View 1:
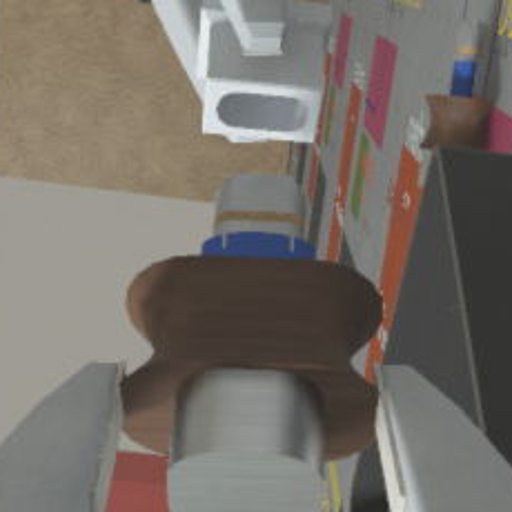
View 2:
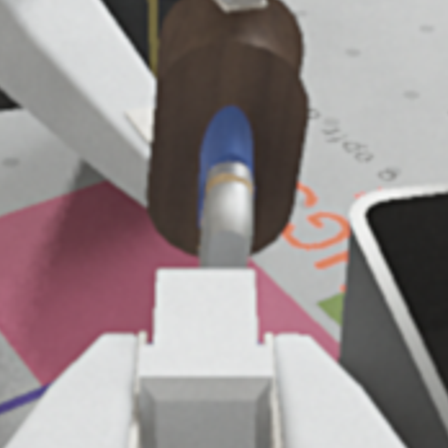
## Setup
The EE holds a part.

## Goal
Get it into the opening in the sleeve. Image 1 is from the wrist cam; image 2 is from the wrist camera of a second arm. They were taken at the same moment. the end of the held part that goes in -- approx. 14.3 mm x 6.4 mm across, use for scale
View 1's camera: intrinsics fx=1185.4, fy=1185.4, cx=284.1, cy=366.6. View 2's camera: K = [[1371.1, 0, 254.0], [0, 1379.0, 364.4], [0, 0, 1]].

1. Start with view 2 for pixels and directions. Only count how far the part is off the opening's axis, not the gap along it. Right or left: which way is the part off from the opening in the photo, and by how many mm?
Right, 2.6 mm
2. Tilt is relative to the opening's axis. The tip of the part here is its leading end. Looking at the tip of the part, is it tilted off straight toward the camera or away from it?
Away
